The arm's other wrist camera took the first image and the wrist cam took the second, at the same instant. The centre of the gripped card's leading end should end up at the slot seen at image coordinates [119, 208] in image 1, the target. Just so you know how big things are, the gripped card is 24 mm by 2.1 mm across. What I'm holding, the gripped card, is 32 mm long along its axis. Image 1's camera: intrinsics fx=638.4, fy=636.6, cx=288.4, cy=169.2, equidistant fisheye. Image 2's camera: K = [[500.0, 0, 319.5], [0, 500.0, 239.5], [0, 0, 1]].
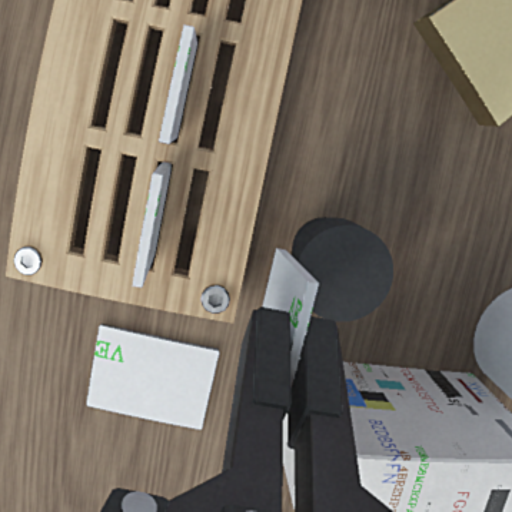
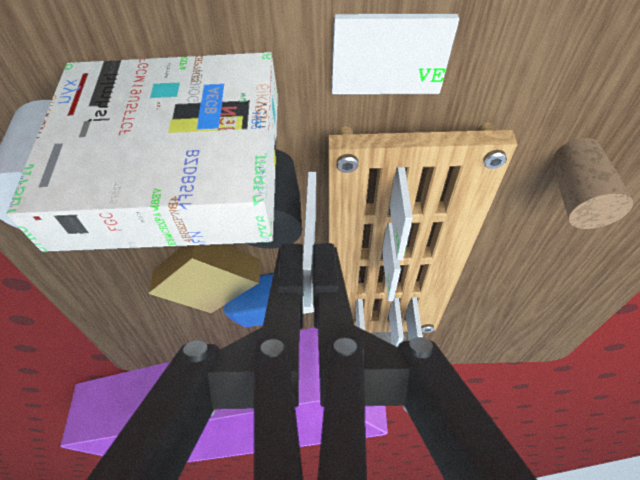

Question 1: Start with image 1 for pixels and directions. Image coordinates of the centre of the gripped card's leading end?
[268, 300]
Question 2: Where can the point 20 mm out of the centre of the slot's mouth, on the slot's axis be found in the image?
[105, 223]
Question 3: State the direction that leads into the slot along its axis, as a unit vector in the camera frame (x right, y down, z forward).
[-0.12, -0.09, 0.99]
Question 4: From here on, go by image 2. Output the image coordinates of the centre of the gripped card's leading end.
[312, 196]
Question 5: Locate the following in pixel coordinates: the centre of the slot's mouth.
[422, 193]
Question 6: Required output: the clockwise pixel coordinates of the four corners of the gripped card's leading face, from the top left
[308, 171], [315, 171], [315, 217], [309, 217]
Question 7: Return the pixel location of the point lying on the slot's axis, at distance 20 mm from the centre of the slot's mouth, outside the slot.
[431, 242]
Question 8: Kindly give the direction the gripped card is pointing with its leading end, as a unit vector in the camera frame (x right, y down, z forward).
[0.04, -0.85, 0.52]
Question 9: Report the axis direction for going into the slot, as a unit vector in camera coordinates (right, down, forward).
[-0.02, -0.83, 0.55]
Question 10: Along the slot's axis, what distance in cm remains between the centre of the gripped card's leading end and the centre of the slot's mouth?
0.98 cm
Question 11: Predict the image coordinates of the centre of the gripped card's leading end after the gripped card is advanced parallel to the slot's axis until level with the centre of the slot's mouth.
[311, 172]
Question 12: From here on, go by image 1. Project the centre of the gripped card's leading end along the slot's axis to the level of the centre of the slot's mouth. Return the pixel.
[264, 288]
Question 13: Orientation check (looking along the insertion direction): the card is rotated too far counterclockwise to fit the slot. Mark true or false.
False
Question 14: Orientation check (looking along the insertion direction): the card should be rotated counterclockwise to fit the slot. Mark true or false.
True
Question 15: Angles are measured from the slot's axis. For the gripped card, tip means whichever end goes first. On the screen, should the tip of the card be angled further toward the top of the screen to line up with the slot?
Yes
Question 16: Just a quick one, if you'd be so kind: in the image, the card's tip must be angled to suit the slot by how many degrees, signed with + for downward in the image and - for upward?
-2°
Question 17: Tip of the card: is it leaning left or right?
Left.
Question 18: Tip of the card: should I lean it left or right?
Right.
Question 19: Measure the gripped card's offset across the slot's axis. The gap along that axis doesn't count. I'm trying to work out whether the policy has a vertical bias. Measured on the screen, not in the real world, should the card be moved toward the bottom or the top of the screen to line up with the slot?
Top
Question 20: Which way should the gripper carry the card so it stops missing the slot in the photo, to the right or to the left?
It should carry it to the left.
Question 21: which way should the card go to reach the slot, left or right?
left
